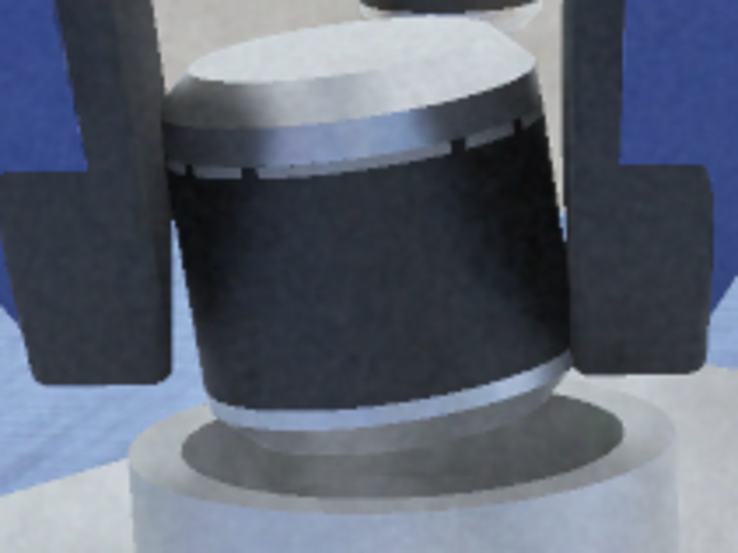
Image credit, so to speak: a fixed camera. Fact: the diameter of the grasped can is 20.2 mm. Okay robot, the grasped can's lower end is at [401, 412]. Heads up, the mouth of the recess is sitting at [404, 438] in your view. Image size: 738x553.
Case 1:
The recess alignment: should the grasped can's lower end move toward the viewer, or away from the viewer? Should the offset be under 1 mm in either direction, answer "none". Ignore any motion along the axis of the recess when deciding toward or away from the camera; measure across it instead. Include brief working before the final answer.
Bottom at [401, 412], recess at [404, 438]
Gap along the axis ≈ 1.0 mm
Pushed straight in, it lands at [402, 429]
Its miss has a component of 9.1 px away from the viewer
Scale that way ≈ 4.74 px/mm
Offset = 9.1 / 4.74 = 1.9 mm
Final answer: Toward
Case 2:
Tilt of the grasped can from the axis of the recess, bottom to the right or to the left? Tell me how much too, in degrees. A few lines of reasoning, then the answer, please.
Bottom at [401, 412]
20 mm back along its center line: [342, 52]
If it were straight, that would be at [381, 50]
The difference has a component of 39.6 px to the left
At about 19.09 px/mm, that's 39.6 / 19.09 = 2.1 mm
Its top leans asin(2.1 / 20) = 6° that way, so its bottom points to the right
Final answer: 6° right
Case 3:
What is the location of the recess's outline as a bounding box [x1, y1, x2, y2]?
[182, 384, 624, 499]
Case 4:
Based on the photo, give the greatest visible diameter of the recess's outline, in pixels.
442
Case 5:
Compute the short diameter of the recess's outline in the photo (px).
113
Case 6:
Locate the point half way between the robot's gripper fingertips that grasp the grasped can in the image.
[371, 255]
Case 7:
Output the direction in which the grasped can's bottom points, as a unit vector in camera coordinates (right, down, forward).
[0.10, 0.95, 0.30]
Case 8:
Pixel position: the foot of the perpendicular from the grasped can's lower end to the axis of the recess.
[403, 421]
